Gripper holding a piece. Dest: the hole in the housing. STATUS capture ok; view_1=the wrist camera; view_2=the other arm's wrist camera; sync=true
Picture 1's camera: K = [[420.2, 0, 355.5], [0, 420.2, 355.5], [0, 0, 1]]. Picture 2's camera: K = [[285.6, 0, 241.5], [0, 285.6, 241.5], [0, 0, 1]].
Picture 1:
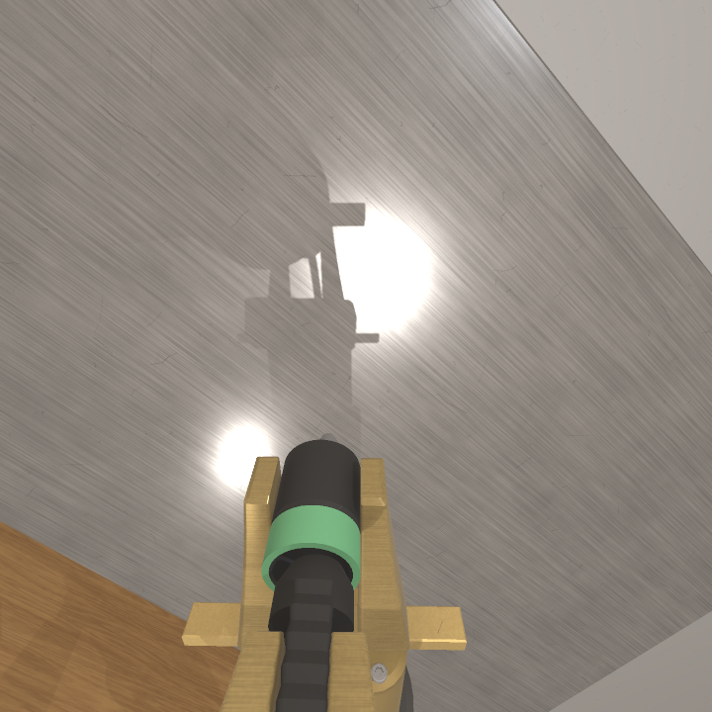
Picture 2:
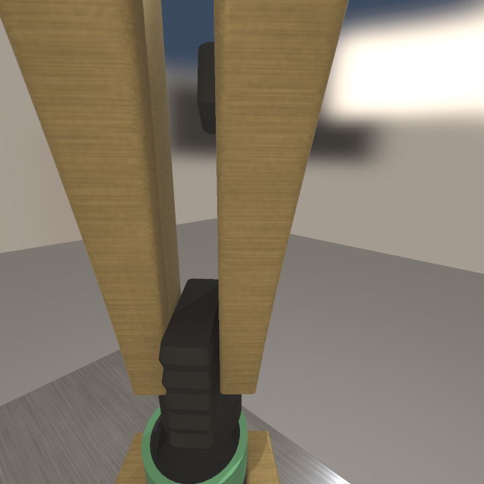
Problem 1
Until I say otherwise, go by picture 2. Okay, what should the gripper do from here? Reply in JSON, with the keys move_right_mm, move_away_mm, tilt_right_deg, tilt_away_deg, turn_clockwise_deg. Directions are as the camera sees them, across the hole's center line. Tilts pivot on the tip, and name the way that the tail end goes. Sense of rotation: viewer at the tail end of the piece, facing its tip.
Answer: {"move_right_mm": -1.6, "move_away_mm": -1.5, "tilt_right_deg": 0, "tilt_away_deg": -1, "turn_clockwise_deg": 0}
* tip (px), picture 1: (316, 571)
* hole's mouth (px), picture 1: (310, 574)
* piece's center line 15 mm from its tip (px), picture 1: (308, 651)
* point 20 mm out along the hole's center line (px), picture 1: (298, 687)
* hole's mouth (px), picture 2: (195, 432)
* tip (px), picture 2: (203, 421)
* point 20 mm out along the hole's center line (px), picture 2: (189, 357)
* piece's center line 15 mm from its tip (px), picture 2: (199, 367)
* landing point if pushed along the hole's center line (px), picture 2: (203, 423)
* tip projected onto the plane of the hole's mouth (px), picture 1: (316, 569)
